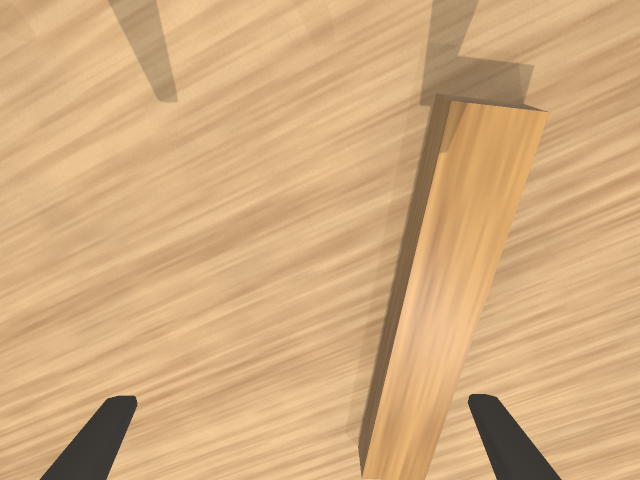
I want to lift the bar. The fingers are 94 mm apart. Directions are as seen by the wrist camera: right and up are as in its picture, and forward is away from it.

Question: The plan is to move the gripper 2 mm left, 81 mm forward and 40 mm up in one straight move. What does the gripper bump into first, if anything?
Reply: The bar

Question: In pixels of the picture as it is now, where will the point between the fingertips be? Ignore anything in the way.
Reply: (306, 252)

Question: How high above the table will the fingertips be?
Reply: 9 mm

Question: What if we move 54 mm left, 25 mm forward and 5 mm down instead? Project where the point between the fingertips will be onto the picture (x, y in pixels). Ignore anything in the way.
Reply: (148, 385)

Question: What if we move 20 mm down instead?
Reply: (304, 472)

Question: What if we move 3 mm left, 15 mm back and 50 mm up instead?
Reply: (288, 220)
